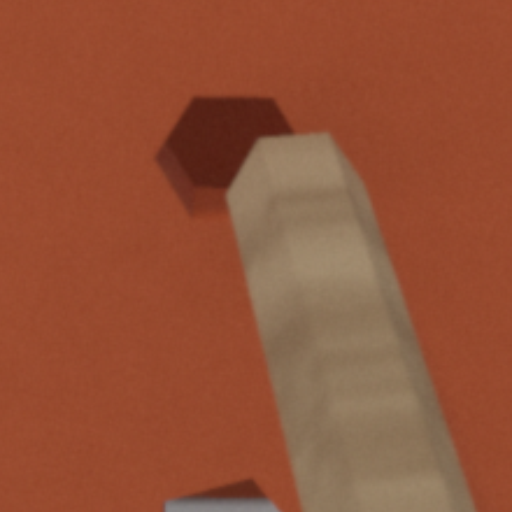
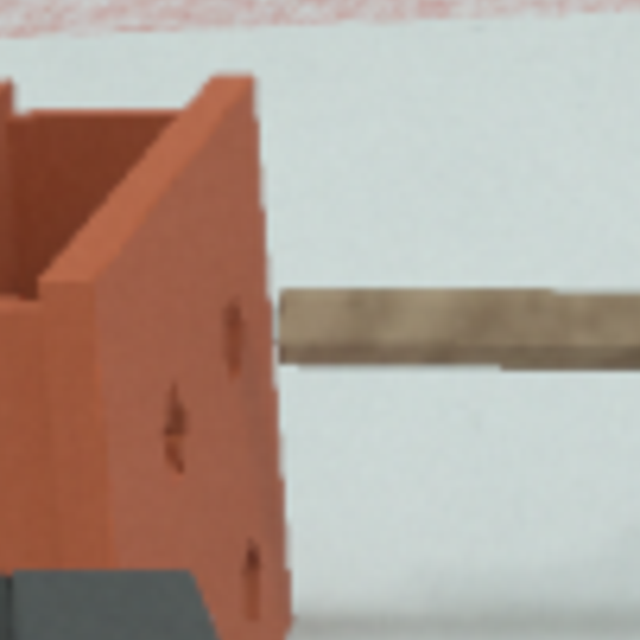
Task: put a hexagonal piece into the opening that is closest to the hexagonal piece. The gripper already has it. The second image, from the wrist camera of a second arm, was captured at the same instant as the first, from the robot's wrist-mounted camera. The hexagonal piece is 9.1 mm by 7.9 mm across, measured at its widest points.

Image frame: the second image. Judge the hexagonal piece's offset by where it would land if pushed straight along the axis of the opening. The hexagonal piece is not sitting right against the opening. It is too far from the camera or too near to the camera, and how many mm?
Too far from the camera, by 3.8 mm.

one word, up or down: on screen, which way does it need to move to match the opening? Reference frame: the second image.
down

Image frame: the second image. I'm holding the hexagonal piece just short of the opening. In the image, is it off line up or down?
up

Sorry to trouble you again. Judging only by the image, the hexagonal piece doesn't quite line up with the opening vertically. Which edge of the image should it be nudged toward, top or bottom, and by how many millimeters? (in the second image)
Bottom, 1.4 mm

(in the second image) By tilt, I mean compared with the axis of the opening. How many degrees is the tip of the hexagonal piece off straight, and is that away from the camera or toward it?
8°, toward the camera

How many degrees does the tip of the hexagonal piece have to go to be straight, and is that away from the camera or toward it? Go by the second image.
8°, away from the camera
